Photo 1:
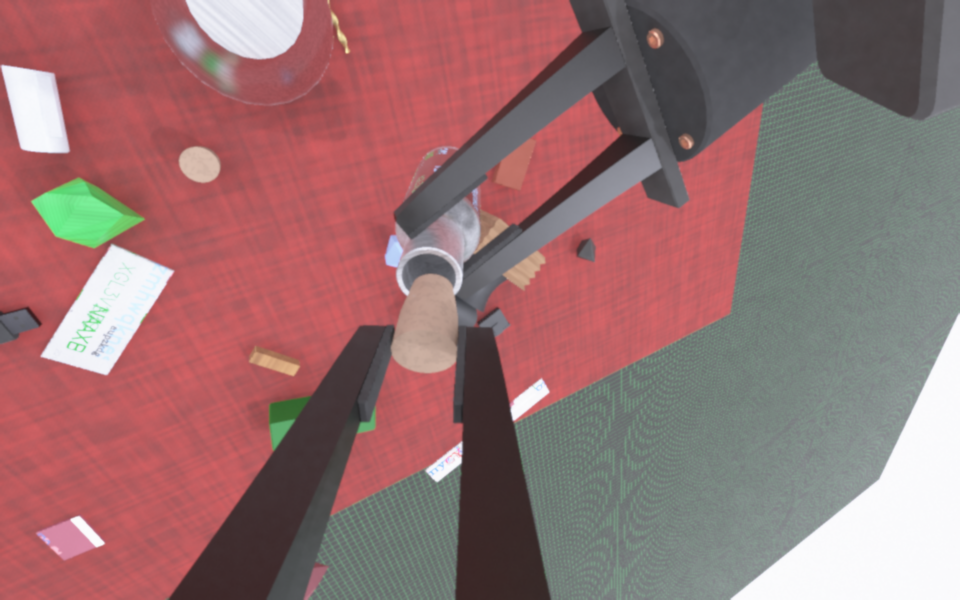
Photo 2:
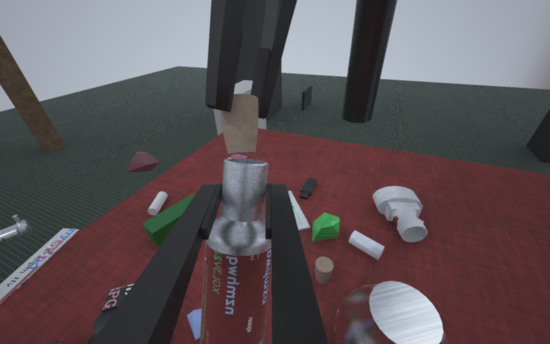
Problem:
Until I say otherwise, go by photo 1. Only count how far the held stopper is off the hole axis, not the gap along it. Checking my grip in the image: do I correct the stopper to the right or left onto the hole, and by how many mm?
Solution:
Left, 1.8 mm
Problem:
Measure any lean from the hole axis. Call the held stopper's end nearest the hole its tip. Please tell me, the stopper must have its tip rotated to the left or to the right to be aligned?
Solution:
To the right.
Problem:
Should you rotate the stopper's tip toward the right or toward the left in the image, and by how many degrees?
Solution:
Toward the right, 2°
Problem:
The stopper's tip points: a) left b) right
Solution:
a
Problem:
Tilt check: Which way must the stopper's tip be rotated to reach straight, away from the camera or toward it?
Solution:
The tip must be rotated 10° away from the camera.
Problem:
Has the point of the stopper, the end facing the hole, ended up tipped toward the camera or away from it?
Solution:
Toward the camera
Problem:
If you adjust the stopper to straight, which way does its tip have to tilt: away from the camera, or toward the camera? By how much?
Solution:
Away from the camera, 10 degrees
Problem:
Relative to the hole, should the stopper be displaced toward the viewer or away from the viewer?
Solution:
Toward the viewer
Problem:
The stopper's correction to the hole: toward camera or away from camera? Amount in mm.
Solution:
Toward camera, 1.9 mm.
